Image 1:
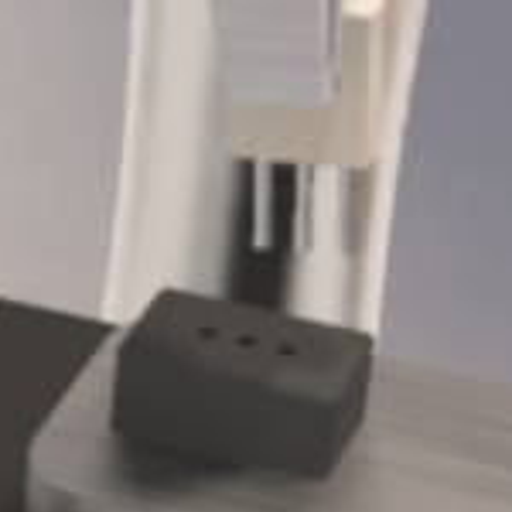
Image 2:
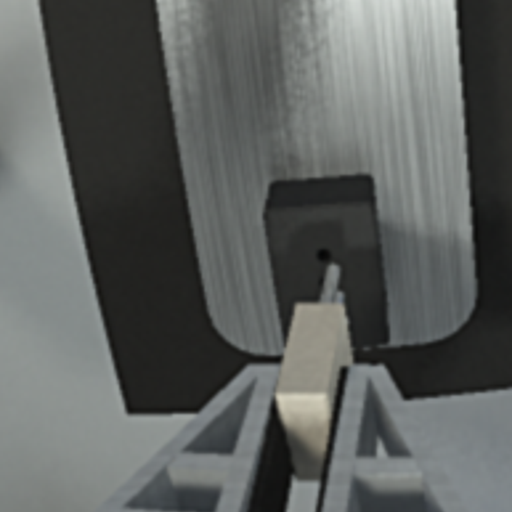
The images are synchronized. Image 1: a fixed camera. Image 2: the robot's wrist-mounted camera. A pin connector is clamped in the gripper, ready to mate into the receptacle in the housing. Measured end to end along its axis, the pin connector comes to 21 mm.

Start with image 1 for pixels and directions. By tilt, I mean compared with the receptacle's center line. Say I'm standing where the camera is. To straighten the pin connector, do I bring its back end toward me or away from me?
Toward

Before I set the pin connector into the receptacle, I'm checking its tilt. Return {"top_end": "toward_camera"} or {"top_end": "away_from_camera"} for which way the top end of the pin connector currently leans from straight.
{"top_end": "away_from_camera"}

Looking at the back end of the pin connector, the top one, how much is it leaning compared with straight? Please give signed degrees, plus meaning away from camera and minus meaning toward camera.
+8.5°

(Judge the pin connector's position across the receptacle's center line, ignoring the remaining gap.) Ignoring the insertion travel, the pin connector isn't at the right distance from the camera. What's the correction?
Move it farther from the camera.

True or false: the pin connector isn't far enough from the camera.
True

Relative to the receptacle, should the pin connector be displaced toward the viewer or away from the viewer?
Away from the viewer

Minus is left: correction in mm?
-3.8 mm

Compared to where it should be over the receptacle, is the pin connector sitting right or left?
right

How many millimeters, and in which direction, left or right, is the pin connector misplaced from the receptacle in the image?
3.8 mm, right

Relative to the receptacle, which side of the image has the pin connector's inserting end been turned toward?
Right
